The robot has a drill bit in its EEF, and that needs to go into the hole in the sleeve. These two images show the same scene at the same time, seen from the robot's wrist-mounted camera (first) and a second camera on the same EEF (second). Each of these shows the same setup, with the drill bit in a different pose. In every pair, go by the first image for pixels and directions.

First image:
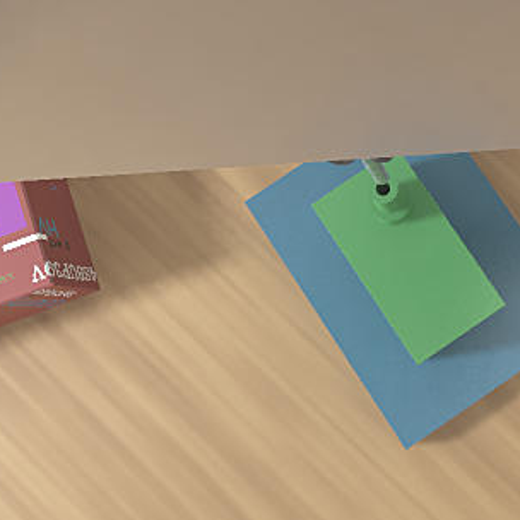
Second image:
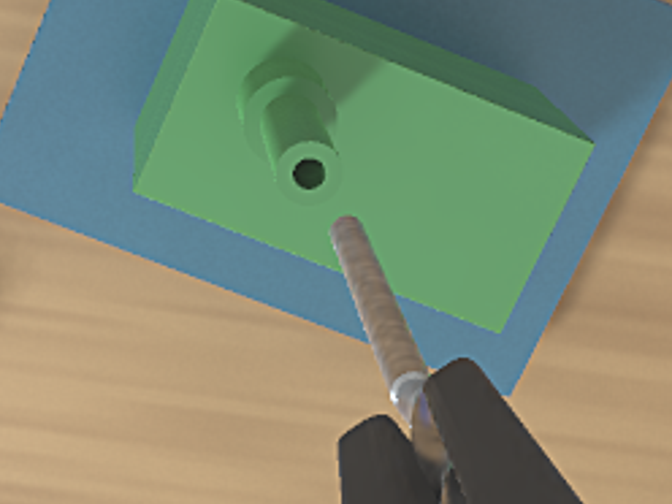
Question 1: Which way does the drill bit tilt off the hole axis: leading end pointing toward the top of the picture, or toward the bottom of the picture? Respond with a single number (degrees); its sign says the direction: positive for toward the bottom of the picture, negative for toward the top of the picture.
-1
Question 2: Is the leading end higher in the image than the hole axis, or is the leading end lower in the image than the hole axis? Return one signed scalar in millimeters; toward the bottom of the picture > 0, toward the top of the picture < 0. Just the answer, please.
0
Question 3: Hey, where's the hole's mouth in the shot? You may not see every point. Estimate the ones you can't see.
(383, 188)

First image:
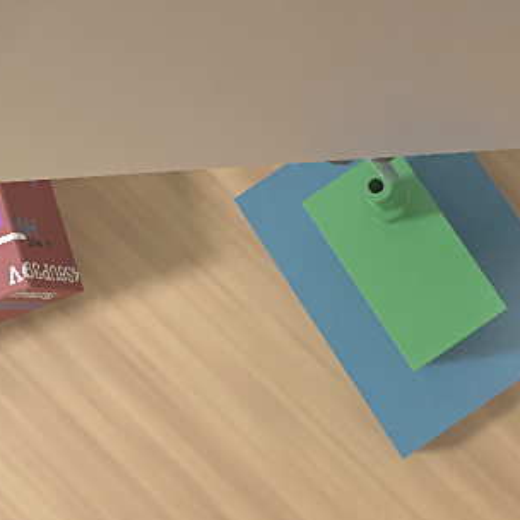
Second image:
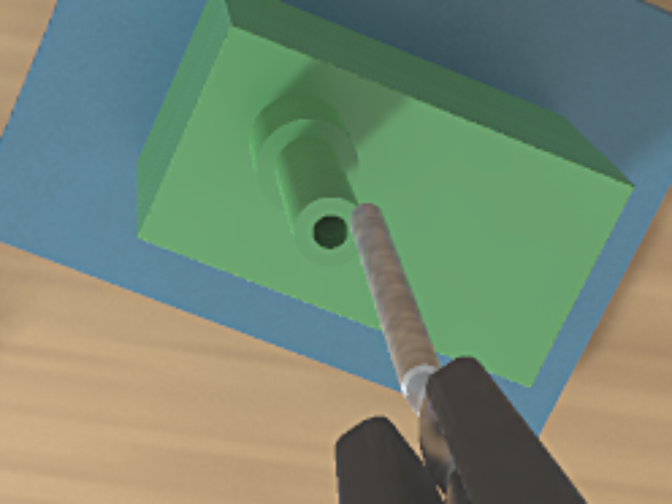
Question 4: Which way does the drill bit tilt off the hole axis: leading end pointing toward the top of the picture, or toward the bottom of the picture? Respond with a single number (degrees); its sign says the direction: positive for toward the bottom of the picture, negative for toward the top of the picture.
0
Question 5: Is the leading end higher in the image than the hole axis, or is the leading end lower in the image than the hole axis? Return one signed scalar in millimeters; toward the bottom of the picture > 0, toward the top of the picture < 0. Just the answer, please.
-1
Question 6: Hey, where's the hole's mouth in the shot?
(375, 185)
